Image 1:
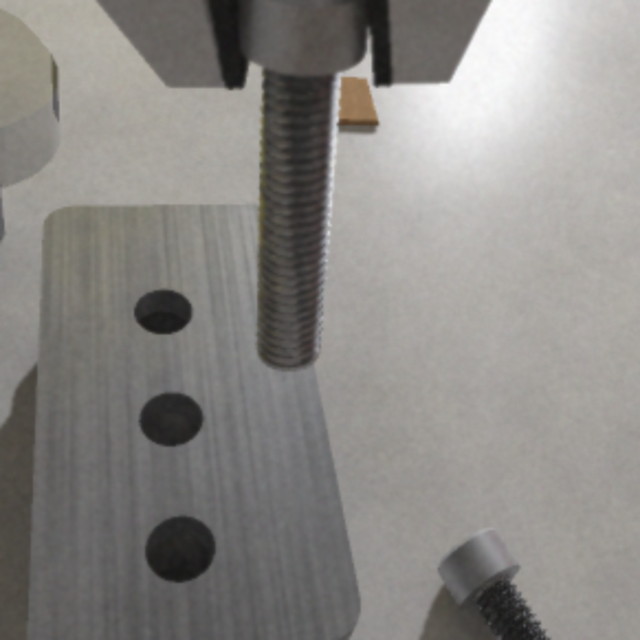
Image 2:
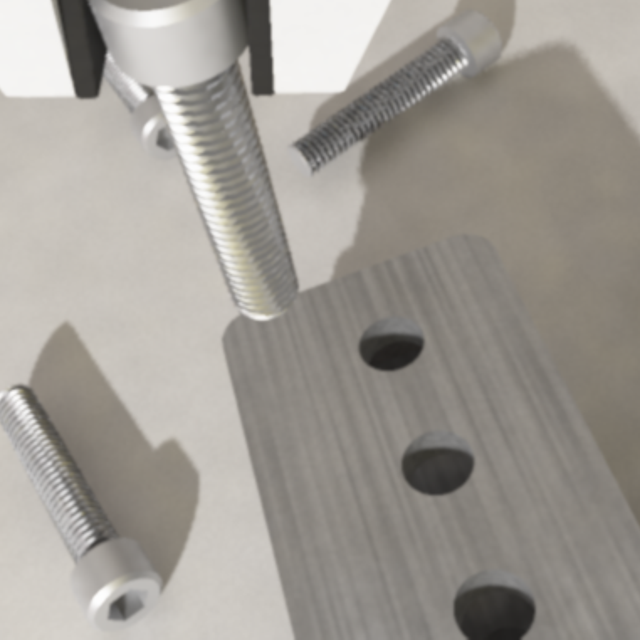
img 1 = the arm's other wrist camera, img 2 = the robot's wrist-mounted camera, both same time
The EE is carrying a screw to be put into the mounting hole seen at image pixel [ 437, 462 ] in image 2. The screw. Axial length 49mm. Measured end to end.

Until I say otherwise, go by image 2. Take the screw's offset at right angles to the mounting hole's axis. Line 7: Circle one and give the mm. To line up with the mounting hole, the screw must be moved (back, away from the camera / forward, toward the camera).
Forward, toward the camera, 10.4 mm
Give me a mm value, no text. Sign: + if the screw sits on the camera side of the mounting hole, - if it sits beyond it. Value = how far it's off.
-10.4
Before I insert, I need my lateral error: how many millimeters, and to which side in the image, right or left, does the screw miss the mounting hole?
11.6 mm, left
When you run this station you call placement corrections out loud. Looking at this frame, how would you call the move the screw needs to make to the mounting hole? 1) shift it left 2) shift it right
2
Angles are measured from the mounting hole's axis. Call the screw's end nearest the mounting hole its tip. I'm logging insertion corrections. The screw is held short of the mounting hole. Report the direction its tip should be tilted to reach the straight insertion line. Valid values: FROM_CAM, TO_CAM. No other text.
TO_CAM
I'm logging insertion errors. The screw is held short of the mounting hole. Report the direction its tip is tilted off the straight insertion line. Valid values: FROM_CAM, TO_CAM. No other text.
FROM_CAM
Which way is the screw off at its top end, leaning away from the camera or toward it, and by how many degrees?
Toward the camera, 9°
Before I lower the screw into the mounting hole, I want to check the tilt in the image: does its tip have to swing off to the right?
Yes
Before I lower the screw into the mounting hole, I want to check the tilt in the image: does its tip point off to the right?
No
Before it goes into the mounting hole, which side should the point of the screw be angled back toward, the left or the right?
It should be angled back toward the right.
